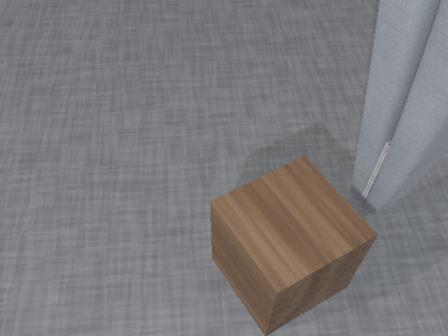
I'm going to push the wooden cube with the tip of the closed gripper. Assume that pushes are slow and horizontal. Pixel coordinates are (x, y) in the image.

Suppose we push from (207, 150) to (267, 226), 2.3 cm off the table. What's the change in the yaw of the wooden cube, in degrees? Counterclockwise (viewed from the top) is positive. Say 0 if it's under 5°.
0
